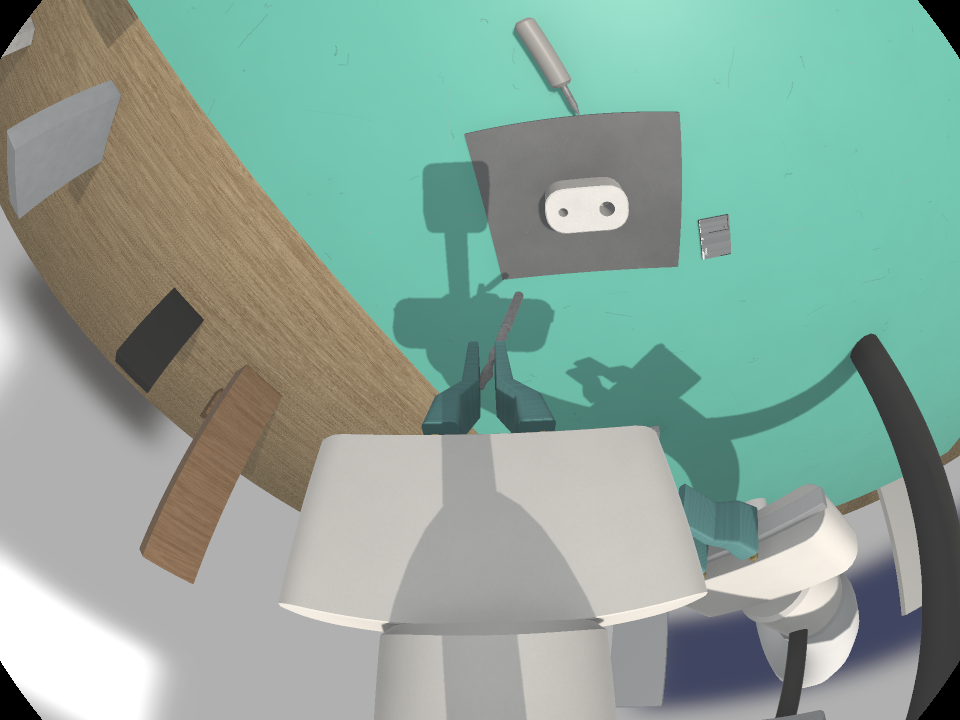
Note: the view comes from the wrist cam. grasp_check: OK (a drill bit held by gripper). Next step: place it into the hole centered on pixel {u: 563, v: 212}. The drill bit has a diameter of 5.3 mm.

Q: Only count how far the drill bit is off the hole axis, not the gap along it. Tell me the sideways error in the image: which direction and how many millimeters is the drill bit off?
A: Left, 23.8 mm

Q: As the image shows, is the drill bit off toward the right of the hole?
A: No

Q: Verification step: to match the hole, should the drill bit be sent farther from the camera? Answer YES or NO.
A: NO

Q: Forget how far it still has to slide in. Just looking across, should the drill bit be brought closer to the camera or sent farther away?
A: closer

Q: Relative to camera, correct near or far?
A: Near

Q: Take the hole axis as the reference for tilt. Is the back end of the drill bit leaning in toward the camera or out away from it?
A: toward

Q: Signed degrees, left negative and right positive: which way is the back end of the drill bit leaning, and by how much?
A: -8°
